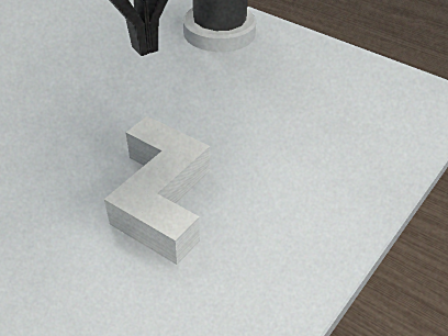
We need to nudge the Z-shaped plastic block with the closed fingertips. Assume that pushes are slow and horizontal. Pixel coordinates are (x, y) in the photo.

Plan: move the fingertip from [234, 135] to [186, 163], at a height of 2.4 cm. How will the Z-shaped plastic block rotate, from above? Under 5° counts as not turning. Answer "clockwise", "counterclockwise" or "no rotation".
no rotation
